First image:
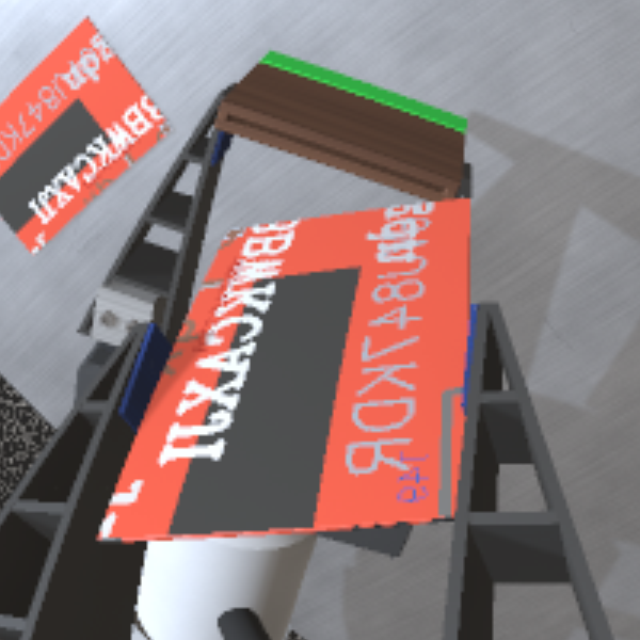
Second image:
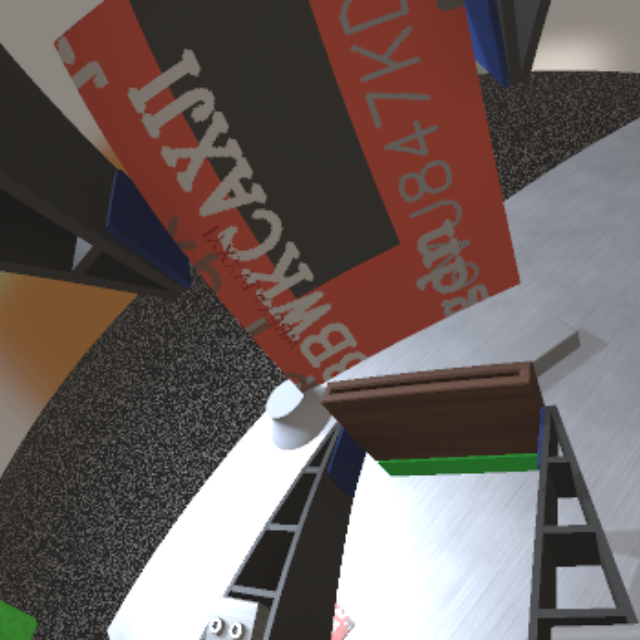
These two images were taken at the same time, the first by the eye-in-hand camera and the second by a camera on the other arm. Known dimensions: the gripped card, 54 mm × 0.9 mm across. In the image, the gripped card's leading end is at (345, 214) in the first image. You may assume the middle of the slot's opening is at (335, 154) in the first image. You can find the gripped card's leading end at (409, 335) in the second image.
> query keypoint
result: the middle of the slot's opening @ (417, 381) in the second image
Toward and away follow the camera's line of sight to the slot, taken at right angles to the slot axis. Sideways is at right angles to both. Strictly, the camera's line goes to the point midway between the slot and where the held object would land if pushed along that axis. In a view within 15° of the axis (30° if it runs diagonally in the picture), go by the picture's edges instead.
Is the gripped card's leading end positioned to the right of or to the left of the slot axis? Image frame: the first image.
right
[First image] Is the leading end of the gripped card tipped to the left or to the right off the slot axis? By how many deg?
left, 2°
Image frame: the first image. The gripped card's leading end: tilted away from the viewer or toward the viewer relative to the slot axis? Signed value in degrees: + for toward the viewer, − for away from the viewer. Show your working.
If it were straight, the gripped card would be seen about 27° from end-on
It's seen about 30° from end-on
Its back end leans 30 - 27 = 3° away from the viewer, so its leading end points toward the viewer
Answer: 3
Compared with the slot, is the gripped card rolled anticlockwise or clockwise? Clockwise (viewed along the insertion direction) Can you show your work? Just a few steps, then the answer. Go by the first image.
Across its leading end, its midline runs from (234, 230) to (463, 199)
Matched to the slot, that would run from (232, 179) to (457, 250)
So it's rolled about 29° anticlockwise
Answer: anticlockwise
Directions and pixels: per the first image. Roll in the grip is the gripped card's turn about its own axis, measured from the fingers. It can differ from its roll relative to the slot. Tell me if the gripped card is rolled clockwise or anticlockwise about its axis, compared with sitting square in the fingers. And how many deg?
clockwise, 1°
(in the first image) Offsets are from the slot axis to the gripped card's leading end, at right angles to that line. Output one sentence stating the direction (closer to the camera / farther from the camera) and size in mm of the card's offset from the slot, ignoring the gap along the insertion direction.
The card is 3.0 mm farther from the camera.
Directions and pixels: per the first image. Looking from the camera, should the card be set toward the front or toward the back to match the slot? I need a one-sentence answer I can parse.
It should be set toward the front.
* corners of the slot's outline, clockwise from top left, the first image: (233, 117), (441, 189), (439, 193), (231, 122)
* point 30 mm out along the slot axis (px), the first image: (310, 209)
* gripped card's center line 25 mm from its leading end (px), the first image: (328, 278)
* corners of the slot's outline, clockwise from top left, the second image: (335, 388), (515, 370), (515, 374), (333, 392)
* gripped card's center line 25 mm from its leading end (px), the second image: (364, 249)
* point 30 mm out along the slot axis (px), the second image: (367, 298)
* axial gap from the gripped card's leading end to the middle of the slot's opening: 20.5 mm
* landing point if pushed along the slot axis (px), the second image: (439, 390)
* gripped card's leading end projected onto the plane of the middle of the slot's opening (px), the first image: (359, 177)
